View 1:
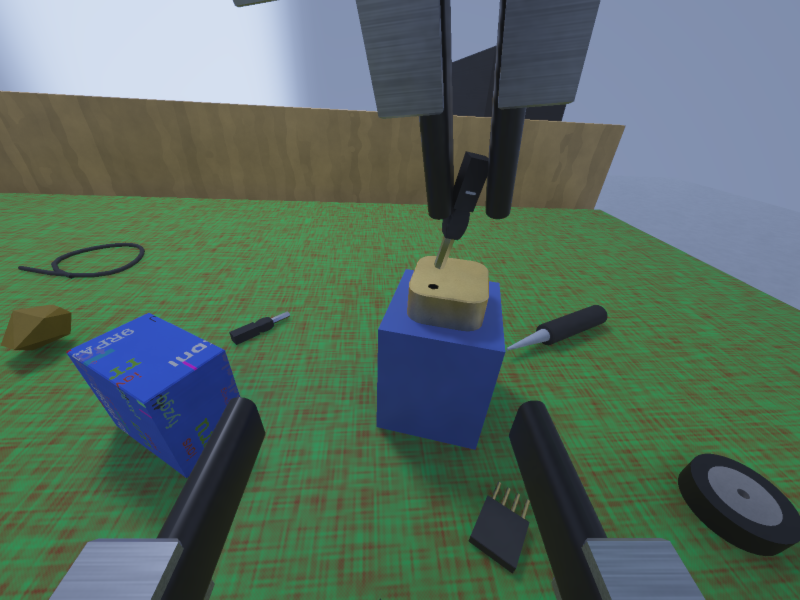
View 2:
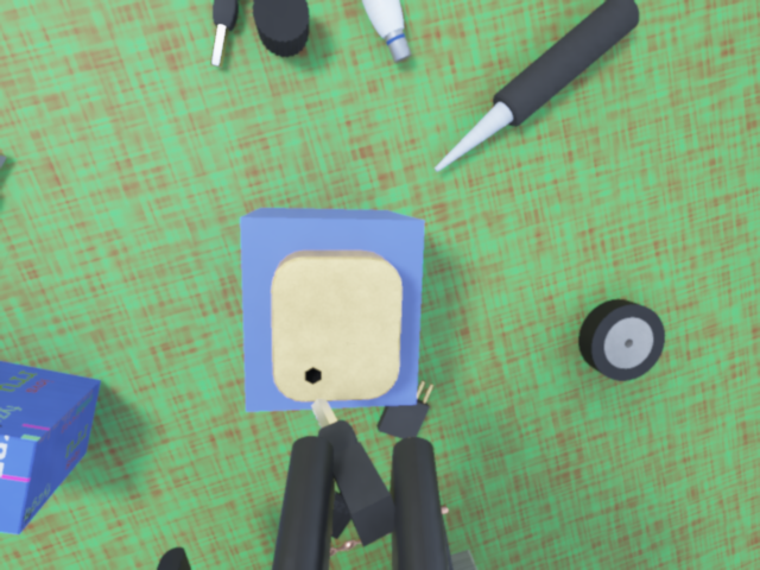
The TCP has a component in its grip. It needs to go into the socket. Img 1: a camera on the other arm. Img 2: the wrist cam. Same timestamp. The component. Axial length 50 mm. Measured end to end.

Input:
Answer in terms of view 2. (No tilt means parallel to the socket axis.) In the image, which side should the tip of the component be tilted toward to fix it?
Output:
Right

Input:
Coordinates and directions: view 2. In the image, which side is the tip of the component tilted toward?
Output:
Left

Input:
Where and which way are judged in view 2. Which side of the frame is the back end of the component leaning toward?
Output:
Right

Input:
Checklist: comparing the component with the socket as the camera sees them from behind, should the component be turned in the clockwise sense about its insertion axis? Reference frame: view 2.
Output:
Yes

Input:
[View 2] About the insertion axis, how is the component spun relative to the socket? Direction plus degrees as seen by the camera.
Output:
CCW 18°

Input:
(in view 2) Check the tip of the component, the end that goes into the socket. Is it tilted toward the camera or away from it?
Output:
Toward the camera

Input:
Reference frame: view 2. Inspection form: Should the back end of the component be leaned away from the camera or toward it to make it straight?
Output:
The back end should be leaned 3° toward the camera.

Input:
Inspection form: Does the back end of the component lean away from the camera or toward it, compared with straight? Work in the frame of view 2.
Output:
The back end leans 3° away from the camera.

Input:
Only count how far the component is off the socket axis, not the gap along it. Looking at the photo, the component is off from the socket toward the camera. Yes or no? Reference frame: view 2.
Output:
No

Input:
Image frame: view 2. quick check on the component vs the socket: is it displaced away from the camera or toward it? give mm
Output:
away from the camera, 4.1 mm

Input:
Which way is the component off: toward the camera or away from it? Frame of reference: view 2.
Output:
Away from the camera, 4.1 mm.

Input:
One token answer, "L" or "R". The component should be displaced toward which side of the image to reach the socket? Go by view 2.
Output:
L

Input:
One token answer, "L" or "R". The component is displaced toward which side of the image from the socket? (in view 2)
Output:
R

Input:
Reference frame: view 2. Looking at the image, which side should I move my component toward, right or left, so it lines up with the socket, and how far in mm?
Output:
Left, 1.4 mm
